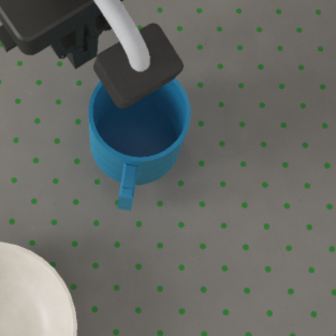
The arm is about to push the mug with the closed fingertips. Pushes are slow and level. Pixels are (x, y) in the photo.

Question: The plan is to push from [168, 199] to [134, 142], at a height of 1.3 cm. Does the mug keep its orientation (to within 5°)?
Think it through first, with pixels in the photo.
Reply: In the photo, it goes mostly up.
The center of mass is at [135, 136]. Projected to the push's height, it's at [134, 143].
The push's line passes through the center of mass.
Pushing up, through the center of mass, slides it with almost no turn.
Answer: Yes.
